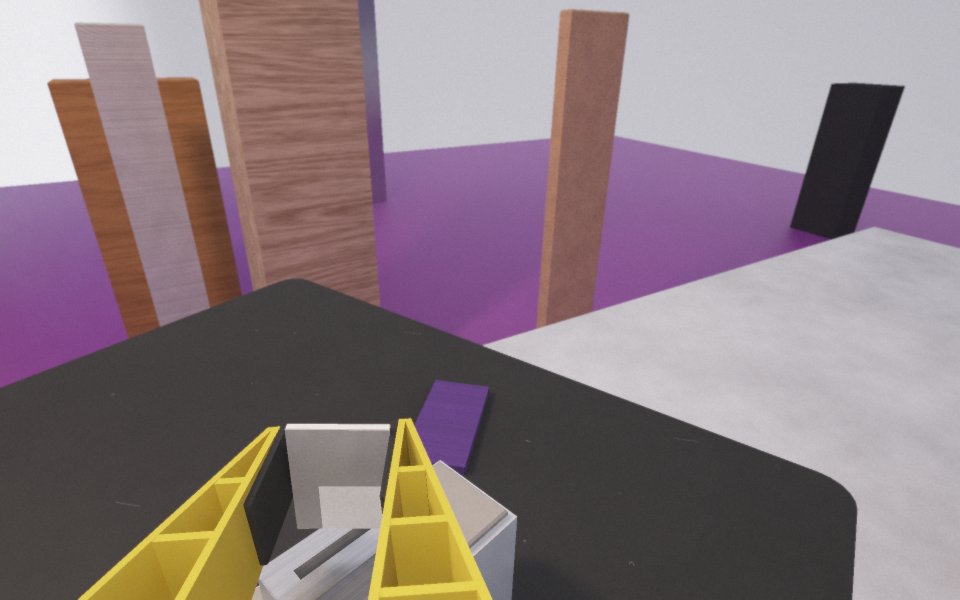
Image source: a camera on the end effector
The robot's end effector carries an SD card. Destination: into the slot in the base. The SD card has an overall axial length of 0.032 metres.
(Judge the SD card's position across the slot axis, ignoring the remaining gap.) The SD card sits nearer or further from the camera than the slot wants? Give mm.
Nearer, 1.7 mm.
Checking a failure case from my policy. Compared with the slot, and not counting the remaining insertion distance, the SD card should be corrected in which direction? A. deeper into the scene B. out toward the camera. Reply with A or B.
A
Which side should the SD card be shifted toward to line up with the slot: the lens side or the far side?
the far side
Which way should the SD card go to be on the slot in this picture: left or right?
left
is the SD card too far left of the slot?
no
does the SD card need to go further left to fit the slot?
yes
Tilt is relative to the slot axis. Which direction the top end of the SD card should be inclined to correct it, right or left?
It should be inclined to the left.
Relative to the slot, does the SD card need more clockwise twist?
No.
